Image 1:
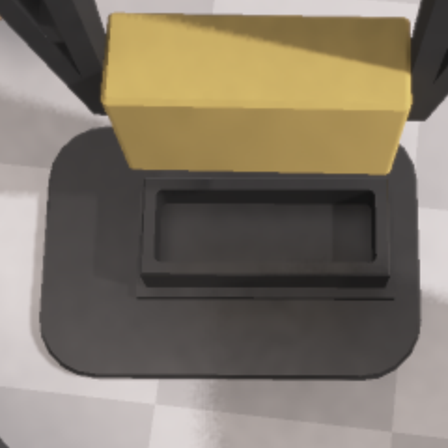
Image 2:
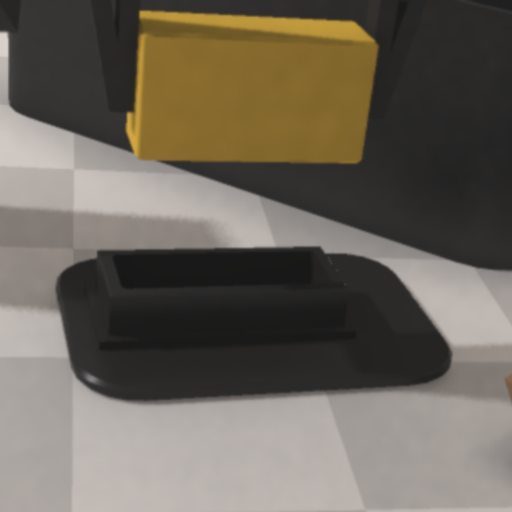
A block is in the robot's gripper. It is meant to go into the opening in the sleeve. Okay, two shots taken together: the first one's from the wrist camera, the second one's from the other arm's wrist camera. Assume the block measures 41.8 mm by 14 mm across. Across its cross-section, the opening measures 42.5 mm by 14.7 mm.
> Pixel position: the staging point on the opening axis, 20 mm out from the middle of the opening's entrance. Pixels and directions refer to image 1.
(263, 185)
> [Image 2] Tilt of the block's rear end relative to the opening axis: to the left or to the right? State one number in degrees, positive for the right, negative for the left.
0
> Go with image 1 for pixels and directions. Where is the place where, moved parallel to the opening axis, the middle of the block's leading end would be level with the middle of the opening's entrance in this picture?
(263, 197)
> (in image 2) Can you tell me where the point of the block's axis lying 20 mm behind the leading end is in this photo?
(254, 41)
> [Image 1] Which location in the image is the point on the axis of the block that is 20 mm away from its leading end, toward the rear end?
(257, 68)
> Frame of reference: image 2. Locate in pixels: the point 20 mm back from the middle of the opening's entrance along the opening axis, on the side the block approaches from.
(231, 176)
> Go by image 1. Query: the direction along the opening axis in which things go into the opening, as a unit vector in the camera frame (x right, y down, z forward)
[0.02, 0.21, 0.98]
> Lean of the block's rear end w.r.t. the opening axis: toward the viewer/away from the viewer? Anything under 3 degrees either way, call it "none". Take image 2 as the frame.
none
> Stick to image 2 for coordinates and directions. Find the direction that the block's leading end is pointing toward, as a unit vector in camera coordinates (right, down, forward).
[-0.12, 0.87, 0.49]
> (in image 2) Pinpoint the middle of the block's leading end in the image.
(244, 148)
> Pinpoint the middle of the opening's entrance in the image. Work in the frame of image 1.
(265, 225)
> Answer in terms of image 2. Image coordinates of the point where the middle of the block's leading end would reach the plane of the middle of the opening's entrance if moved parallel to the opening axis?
(231, 282)
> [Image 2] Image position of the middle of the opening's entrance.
(222, 268)
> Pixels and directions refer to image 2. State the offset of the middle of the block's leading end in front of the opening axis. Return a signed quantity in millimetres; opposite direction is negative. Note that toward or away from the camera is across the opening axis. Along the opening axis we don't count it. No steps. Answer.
+5.5
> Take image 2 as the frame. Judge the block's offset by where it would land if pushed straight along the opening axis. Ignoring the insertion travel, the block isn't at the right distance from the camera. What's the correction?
Move it farther from the camera.
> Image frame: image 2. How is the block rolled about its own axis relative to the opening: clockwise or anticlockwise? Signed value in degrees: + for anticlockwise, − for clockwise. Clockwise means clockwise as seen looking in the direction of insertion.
-1
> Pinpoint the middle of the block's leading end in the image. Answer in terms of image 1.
(260, 133)
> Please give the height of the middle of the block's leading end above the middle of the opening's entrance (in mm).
27.8 mm
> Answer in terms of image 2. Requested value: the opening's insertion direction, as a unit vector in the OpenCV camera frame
[-0.12, 0.87, 0.49]
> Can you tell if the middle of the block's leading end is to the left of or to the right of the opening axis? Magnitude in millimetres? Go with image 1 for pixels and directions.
Left, 0.1 mm
